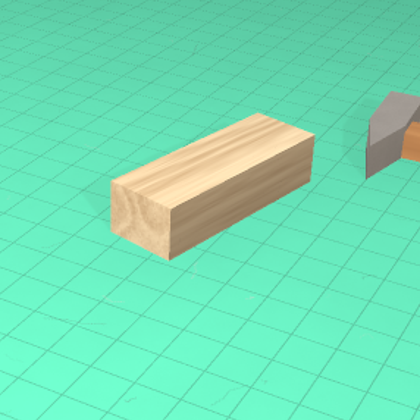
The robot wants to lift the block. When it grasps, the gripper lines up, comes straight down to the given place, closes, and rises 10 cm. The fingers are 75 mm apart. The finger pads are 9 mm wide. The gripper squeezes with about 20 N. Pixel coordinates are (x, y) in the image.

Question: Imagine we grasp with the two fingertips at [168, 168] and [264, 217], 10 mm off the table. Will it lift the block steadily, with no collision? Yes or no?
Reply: Yes
